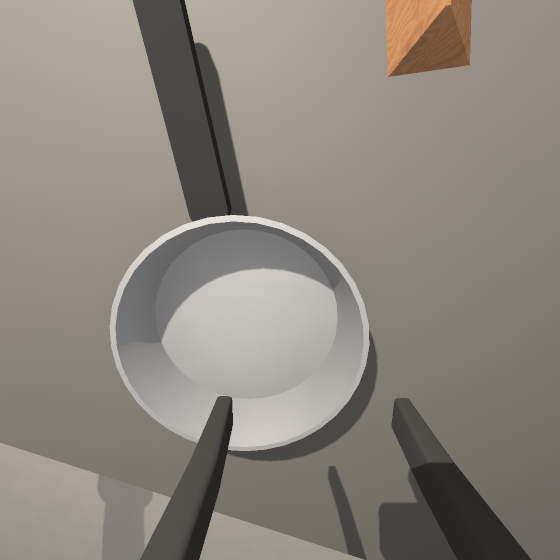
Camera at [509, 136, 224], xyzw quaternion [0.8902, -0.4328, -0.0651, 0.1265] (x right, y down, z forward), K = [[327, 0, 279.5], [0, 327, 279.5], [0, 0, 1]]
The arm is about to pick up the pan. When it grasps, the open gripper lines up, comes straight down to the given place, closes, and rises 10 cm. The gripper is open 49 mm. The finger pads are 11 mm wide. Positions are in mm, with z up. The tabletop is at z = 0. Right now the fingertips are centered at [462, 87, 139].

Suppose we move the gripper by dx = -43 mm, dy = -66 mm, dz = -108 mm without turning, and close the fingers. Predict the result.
It swings in the fingers, since they grip too far from its center of mass.

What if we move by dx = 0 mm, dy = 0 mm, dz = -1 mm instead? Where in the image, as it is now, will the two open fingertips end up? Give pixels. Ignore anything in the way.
[233, 409] and [391, 411]

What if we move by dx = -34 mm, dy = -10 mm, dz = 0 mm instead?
[197, 494] and [343, 496]
